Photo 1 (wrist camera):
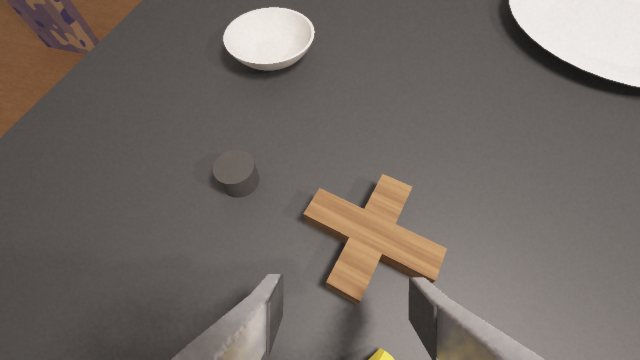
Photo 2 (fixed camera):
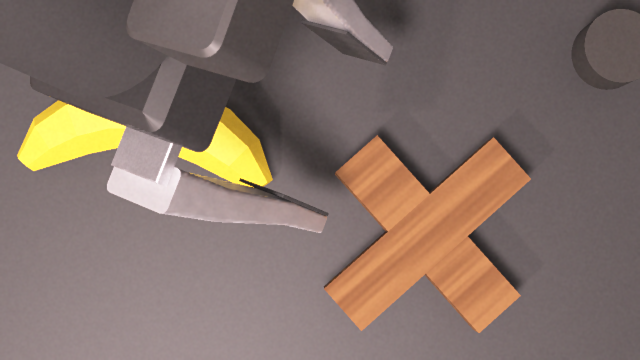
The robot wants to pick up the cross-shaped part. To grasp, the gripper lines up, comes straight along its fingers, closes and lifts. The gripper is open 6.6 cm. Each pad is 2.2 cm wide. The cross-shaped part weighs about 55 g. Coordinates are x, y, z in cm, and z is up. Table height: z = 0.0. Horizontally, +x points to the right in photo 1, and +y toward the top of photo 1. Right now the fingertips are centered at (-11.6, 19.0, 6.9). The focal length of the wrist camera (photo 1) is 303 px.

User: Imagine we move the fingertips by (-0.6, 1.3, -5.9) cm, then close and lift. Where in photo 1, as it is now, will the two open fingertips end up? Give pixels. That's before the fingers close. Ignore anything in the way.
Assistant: (286, 290) and (378, 292)

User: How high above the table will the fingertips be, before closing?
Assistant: 1.0 cm

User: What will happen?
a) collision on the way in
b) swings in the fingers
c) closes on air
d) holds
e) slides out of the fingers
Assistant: e

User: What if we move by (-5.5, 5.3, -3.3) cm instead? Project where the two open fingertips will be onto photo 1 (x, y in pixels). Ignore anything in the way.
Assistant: (217, 225) and (309, 227)

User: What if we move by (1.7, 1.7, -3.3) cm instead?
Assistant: (317, 275) and (419, 278)

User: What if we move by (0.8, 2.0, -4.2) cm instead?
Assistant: (304, 274) and (402, 277)

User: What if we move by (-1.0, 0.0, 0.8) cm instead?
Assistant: (262, 293) and (393, 296)
